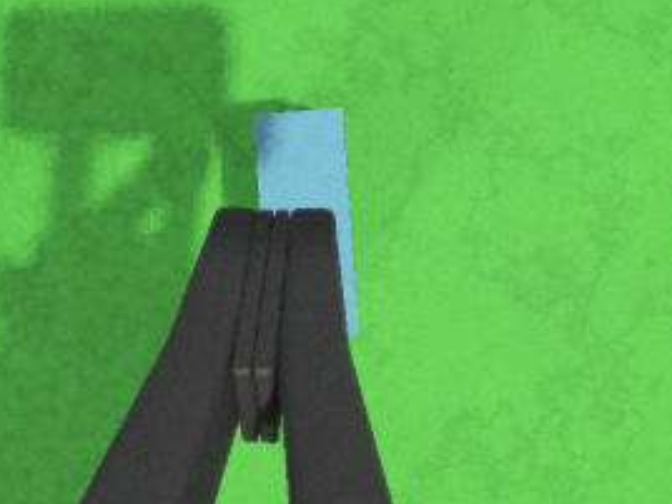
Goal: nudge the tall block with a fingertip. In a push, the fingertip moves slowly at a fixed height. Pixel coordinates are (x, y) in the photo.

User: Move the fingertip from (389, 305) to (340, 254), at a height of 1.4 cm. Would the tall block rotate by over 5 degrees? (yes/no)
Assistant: yes
